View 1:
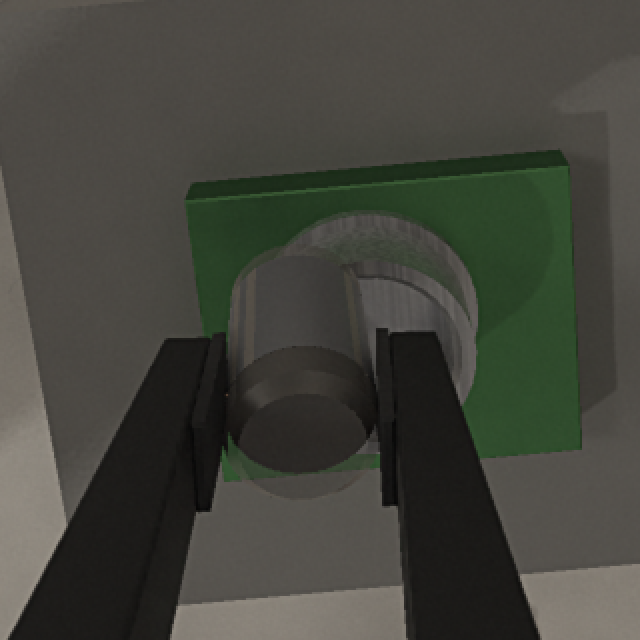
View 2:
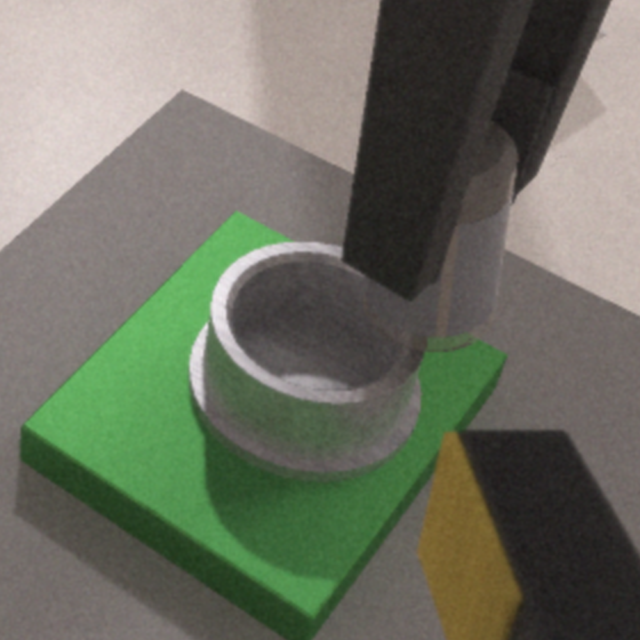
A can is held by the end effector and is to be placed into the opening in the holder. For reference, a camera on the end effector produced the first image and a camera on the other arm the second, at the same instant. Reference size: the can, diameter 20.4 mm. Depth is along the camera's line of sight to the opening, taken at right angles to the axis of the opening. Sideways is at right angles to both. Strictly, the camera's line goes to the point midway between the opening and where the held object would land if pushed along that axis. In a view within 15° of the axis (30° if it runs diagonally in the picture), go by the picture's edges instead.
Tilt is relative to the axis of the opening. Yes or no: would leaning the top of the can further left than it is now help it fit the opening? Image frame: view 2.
no
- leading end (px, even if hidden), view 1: [296, 295]
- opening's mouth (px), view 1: [370, 360]
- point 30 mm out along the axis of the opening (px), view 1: [374, 466]
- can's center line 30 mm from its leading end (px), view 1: [301, 412]
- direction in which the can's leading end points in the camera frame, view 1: [-0.09, -0.36, 0.93]
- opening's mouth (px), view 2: [318, 318]
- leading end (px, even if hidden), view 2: [427, 312]
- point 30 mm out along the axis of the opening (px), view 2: [349, 186]
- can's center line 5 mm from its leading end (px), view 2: [429, 291]
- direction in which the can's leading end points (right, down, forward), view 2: [0.12, 0.76, 0.64]
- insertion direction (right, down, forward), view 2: [0.00, 0.74, 0.67]
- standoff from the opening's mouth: 2.1 mm
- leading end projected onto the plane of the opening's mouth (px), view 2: [424, 321]
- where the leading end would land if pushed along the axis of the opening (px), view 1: [296, 289]
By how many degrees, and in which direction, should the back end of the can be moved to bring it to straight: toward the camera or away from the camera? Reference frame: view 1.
6°, toward the camera
